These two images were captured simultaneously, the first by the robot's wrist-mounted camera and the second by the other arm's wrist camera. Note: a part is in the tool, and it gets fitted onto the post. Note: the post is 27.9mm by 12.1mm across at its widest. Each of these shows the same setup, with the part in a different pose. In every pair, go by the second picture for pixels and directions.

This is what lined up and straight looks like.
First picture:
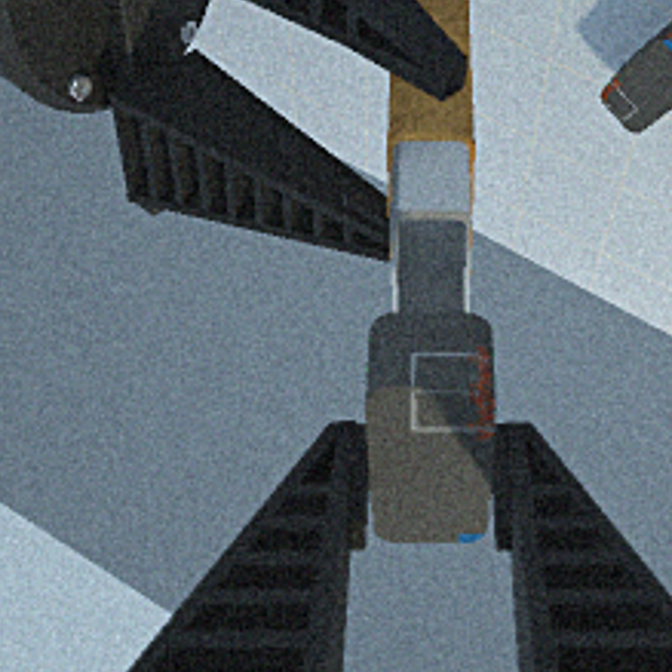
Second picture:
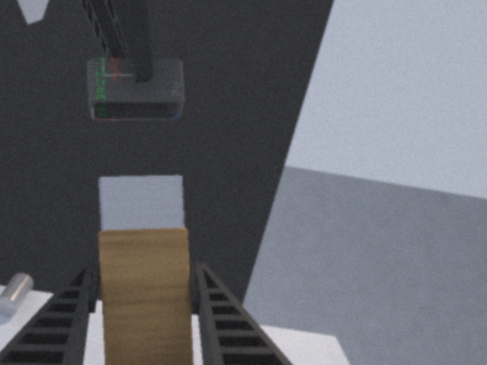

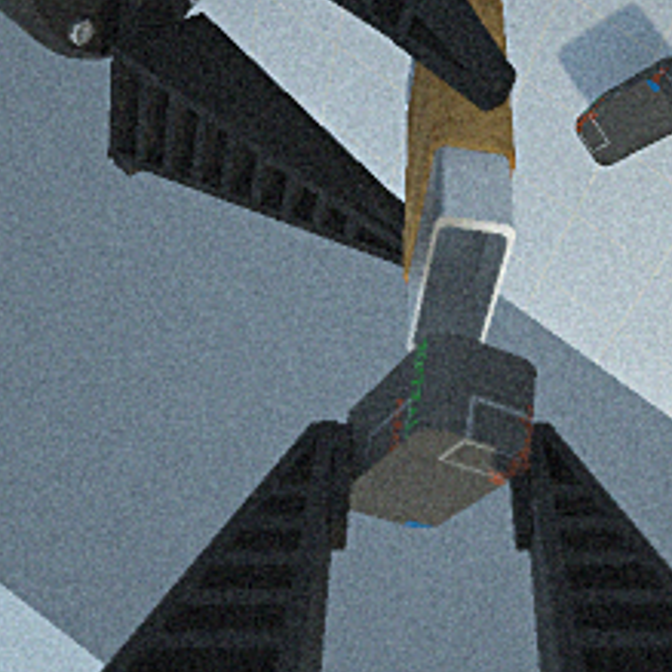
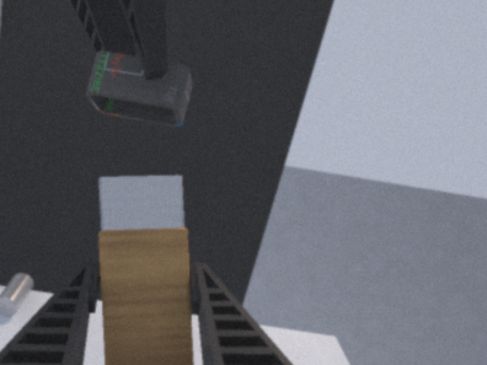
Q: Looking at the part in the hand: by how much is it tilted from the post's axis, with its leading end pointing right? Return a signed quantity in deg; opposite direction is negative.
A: -17
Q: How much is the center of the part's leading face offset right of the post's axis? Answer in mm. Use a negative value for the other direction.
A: -0.6
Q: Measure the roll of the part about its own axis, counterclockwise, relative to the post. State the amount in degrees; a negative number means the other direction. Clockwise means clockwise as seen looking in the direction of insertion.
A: -17
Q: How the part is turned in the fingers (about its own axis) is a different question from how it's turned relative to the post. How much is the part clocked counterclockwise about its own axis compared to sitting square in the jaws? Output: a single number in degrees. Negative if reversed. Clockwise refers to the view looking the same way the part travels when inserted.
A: -26
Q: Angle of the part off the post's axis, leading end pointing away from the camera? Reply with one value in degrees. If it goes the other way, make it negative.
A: 2
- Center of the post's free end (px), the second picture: (139, 181)
